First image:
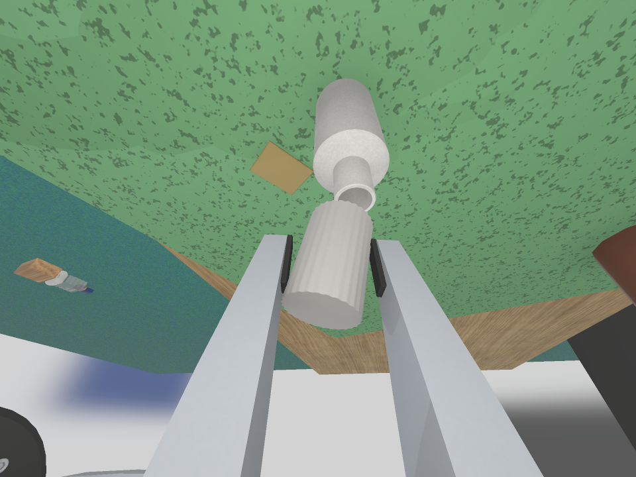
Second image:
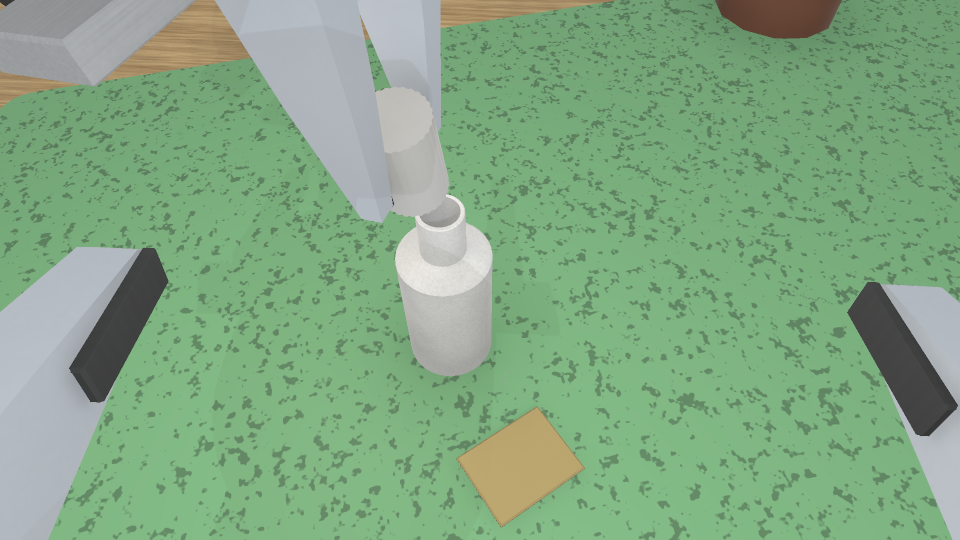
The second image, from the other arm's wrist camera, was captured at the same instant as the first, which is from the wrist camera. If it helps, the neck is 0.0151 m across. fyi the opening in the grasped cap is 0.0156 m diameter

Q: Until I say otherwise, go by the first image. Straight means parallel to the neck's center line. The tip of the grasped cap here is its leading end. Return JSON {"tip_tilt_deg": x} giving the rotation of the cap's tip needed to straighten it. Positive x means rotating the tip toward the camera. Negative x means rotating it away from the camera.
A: {"tip_tilt_deg": 3}
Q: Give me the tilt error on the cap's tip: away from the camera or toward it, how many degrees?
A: Away from the camera, 3°
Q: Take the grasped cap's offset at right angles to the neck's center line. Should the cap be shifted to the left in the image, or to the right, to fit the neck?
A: It should be shifted to the right.
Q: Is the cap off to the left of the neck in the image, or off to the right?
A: It's off to the left.
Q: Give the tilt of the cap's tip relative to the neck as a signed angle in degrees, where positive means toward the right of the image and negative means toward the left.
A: +12°
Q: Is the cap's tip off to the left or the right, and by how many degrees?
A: The right, 12°
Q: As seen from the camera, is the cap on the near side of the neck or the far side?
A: near
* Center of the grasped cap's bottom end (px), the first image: [341, 224]
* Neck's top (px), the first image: [354, 201]
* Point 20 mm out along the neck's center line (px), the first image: [360, 244]
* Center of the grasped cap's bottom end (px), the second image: [414, 186]
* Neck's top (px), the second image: [439, 211]
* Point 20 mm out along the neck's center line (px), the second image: [435, 162]
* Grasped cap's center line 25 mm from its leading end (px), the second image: [395, 129]
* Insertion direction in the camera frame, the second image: [0.01, 0.59, 0.81]
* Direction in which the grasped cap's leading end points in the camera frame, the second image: [0.08, 0.42, 0.90]
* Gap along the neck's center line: 0.0153 m
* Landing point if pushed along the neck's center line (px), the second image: [419, 222]
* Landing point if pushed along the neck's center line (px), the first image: [339, 191]
